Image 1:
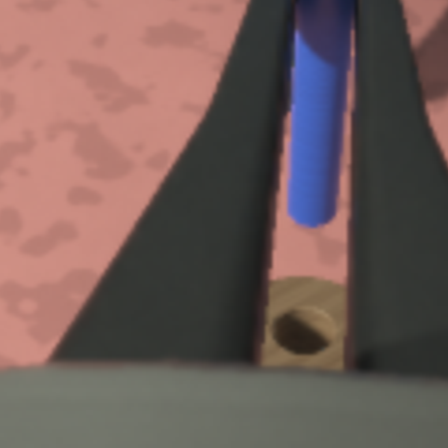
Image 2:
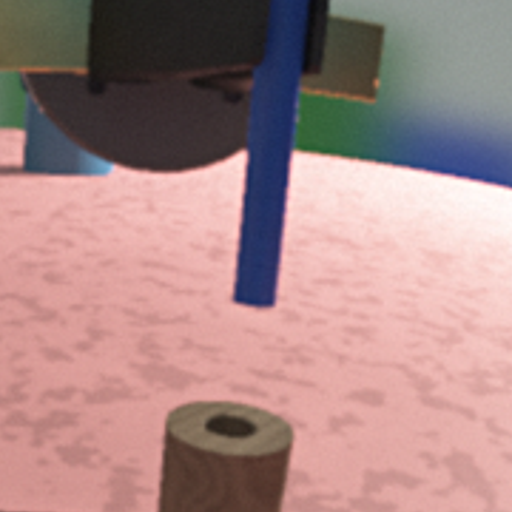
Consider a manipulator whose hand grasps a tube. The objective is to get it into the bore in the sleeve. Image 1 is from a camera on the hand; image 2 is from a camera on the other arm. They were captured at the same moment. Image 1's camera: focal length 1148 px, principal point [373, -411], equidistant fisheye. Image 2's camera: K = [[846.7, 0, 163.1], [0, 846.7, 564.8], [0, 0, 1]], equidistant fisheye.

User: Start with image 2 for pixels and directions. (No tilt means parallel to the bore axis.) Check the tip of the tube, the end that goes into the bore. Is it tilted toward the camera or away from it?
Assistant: Toward the camera
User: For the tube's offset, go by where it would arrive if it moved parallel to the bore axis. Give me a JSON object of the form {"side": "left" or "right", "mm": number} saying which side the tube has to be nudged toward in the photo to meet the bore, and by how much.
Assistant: {"side": "left", "mm": 1.4}
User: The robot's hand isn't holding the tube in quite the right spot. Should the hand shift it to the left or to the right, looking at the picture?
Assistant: It should shift it to the left.
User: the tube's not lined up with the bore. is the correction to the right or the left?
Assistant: to the left
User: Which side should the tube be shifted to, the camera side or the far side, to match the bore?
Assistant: The far side, 4.3 mm.
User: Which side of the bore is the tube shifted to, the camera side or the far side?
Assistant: The camera side, 4.3 mm.
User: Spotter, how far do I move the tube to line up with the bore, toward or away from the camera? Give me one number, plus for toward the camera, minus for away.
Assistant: -4.3 mm
